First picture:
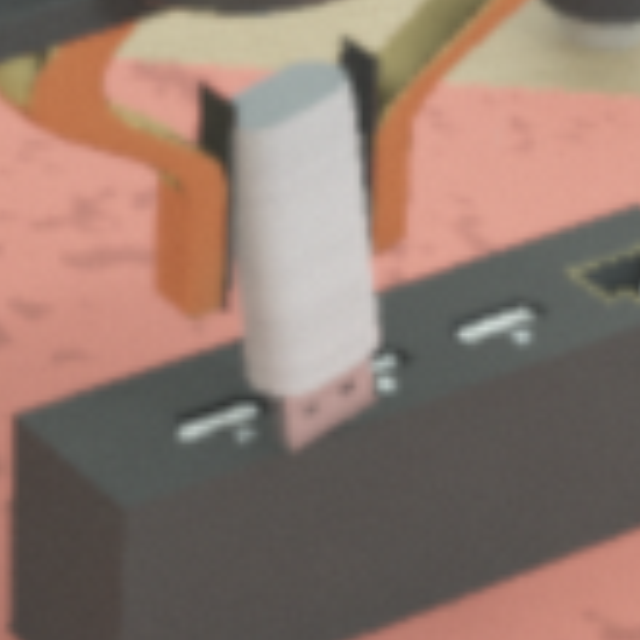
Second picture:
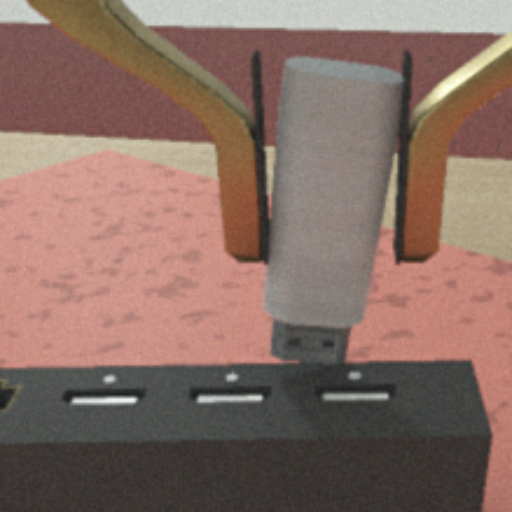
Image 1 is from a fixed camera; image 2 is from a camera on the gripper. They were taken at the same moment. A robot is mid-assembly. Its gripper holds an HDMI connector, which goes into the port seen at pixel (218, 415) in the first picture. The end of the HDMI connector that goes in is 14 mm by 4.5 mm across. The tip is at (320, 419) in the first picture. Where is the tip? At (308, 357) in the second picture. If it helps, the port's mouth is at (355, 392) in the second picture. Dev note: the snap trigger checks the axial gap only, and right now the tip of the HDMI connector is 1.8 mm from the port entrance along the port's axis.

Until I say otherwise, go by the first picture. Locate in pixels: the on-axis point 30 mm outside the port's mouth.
(227, 205)
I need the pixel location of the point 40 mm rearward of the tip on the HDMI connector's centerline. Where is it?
(289, 147)
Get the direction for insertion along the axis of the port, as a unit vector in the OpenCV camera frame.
[0.00, 0.92, 0.39]
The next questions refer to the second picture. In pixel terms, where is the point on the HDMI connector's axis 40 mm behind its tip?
(338, 125)
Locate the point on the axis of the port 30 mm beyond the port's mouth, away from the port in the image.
(356, 221)
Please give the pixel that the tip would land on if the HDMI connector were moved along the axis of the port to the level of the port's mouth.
(308, 365)
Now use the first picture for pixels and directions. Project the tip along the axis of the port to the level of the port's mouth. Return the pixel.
(319, 432)
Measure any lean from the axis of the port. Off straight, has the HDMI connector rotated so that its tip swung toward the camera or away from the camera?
Away from the camera
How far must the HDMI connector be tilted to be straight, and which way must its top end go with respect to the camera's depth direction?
4 degrees, top end away from the camera
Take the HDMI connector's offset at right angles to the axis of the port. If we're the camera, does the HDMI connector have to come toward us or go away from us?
away from us
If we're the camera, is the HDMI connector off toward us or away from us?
toward us
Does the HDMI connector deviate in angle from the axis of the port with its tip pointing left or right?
right
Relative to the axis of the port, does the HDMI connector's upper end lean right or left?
left
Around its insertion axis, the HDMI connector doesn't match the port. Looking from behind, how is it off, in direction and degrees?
Counter-clockwise by 5°
